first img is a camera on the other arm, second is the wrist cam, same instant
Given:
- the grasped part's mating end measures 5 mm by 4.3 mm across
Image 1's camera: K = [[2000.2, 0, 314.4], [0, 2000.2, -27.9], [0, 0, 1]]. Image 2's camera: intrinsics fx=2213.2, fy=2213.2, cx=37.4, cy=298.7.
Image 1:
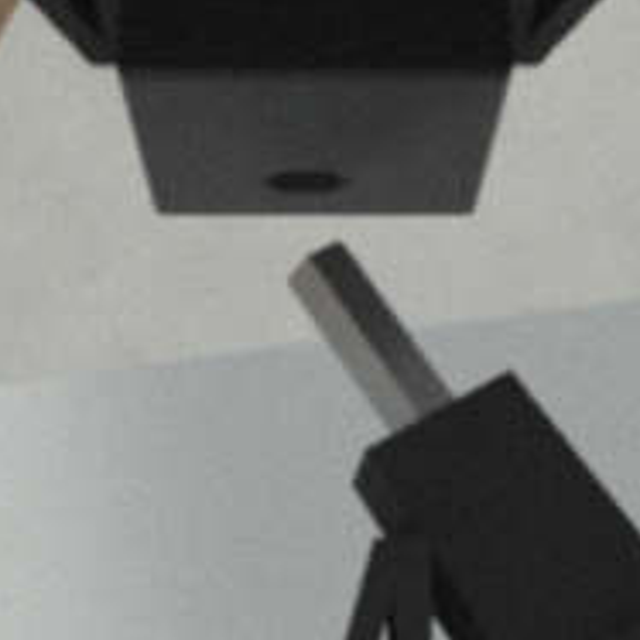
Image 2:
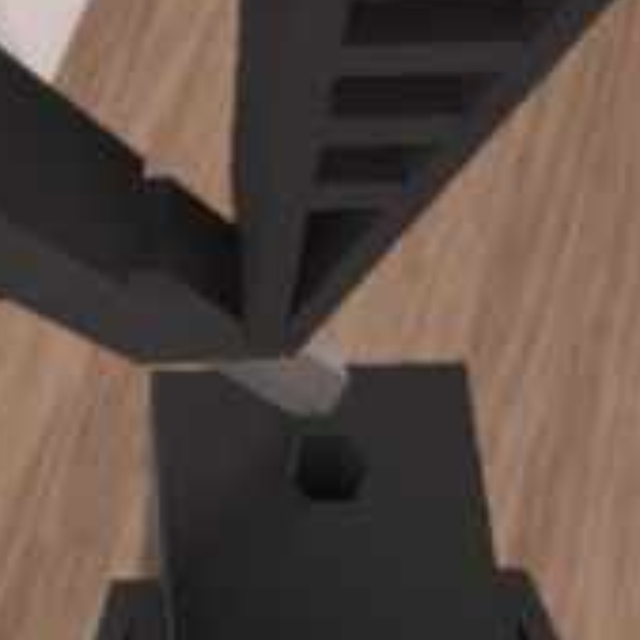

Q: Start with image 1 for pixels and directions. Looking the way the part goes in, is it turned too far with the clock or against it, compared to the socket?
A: With it
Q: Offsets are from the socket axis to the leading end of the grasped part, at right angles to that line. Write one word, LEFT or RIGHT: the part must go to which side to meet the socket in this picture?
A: LEFT
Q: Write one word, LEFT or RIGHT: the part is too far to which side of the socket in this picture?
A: RIGHT
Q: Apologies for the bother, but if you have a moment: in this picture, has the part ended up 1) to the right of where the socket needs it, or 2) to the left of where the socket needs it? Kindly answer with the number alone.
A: 1
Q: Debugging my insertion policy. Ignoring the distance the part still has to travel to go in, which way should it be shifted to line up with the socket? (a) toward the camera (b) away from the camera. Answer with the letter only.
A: a
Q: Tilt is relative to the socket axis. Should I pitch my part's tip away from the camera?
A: No.
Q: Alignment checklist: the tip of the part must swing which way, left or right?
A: right
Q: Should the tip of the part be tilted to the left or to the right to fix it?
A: The tip should be tilted to the right.
